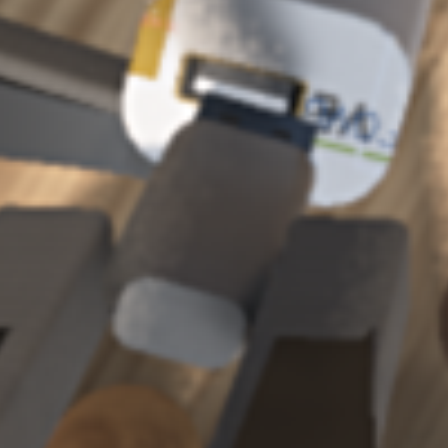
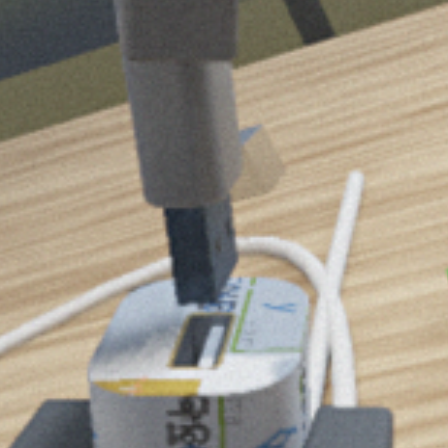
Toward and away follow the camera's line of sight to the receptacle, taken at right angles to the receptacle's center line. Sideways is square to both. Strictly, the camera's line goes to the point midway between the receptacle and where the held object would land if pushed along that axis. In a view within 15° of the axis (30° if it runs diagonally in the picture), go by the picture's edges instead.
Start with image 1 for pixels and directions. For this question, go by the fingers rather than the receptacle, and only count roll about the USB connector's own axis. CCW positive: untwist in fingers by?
+17°
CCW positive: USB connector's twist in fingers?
-17°
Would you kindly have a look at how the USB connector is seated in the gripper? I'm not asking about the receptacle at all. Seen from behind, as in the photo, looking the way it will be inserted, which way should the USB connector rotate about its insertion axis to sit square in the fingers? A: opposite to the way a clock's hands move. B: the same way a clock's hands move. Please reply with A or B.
A
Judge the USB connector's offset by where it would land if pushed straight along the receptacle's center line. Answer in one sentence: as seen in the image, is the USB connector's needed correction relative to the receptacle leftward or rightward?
Its needed correction is leftward.
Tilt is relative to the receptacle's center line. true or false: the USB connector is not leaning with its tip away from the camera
false
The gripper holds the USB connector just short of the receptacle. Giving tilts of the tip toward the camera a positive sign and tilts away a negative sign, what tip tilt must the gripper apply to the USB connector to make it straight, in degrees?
+5°
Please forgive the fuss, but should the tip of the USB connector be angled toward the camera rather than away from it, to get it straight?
Yes
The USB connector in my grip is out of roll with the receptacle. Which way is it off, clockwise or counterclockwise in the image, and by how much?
Clockwise, by 4°.
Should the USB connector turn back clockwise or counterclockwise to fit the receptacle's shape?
counterclockwise
